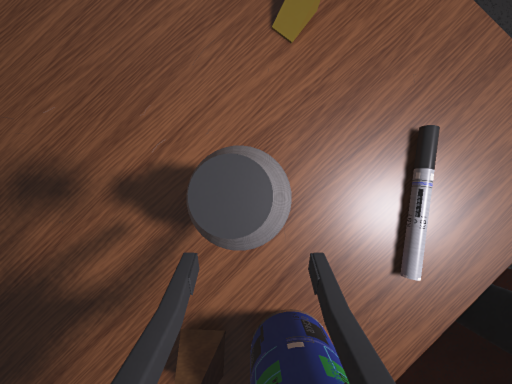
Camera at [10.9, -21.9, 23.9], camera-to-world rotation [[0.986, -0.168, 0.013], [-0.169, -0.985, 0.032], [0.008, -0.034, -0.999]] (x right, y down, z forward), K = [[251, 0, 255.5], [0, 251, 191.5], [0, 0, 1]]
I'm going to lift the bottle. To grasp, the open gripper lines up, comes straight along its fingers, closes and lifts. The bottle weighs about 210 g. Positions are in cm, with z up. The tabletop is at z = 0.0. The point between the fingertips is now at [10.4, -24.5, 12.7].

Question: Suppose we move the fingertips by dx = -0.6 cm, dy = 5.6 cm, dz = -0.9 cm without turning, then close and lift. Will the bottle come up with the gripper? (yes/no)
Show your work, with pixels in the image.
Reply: Open fingertips: [172, 144] and [273, 144]
Their height above the table: 11.8 cm
Way in: clear.
The fingers overlap it by 4.8 cm from their tips.
Width at the pads: 2.1 cm
Once gripped, the pads press on it about 15° from head-on.
Weight: about 210 g
Center of mass: [242, 198]
The pads can hold that.
Answer: yes
